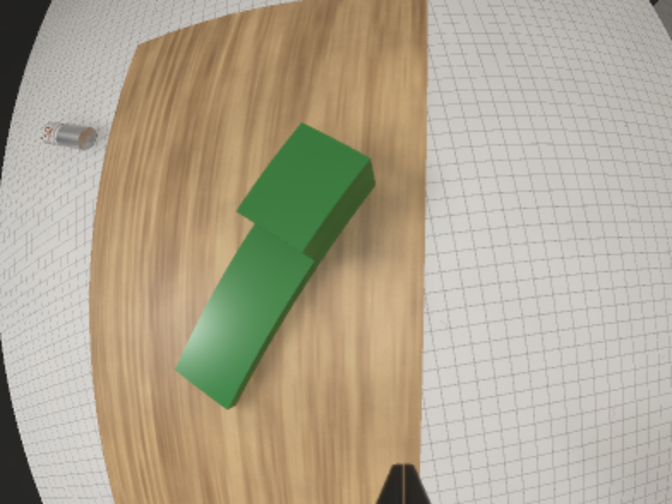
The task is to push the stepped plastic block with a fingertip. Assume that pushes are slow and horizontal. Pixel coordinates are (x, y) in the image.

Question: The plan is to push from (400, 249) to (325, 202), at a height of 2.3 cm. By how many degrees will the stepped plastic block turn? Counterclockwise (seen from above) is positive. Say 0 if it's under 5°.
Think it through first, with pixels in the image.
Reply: In the image, it goes mostly left.
The center of mass is at (282, 240). Projected to the push's height, it's at (276, 236).
The push's line passes above the center of mass.
Pushing left, above the center of mass, turns it counterclockwise.
Answer: 8
